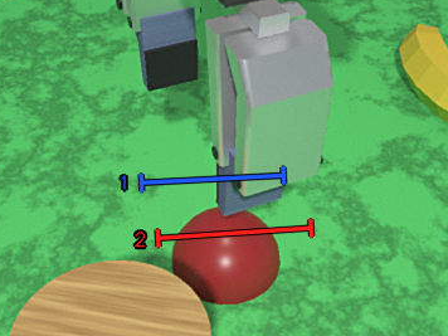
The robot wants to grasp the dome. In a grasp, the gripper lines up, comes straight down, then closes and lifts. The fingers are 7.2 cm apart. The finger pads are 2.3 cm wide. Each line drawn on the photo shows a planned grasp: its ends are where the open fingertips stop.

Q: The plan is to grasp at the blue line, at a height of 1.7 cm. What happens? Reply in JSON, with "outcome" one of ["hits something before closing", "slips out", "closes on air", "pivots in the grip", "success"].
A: {"outcome": "closes on air"}
